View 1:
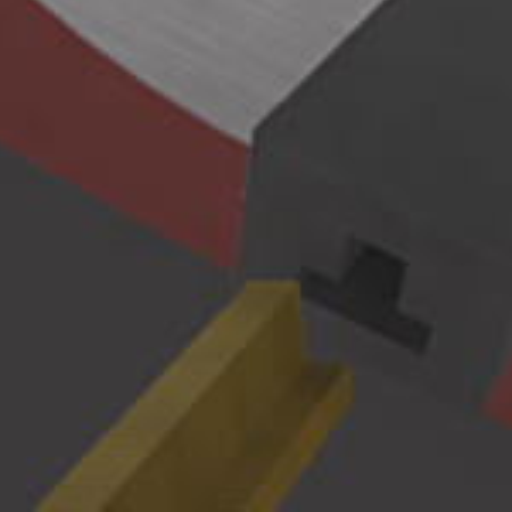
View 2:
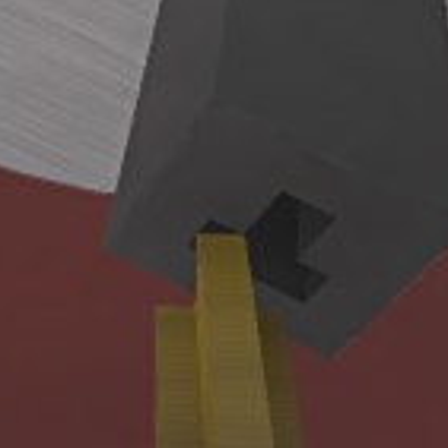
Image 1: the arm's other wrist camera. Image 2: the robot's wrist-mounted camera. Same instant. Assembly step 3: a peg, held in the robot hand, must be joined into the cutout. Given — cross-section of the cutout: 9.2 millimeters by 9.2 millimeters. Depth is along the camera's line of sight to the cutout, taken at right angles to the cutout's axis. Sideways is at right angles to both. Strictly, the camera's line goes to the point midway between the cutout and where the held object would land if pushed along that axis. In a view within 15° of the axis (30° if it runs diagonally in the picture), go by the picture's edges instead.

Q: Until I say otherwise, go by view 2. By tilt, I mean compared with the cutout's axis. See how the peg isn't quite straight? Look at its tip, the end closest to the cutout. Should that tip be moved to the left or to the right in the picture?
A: Right
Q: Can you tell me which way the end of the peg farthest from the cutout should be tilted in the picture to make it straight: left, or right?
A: Left
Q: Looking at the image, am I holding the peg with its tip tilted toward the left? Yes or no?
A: Yes
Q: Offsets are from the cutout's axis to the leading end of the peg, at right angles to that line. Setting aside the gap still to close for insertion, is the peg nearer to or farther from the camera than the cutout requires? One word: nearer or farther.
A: farther
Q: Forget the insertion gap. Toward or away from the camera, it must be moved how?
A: Toward the camera
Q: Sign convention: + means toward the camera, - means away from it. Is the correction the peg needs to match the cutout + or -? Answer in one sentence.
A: The correction is +.
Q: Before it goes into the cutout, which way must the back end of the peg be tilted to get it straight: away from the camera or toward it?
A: The back end must be tilted 15.4° away from the camera.
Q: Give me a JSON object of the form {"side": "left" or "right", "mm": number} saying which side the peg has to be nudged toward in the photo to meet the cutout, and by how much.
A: {"side": "right", "mm": 3.4}
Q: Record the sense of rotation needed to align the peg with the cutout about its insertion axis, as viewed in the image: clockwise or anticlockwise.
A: clockwise
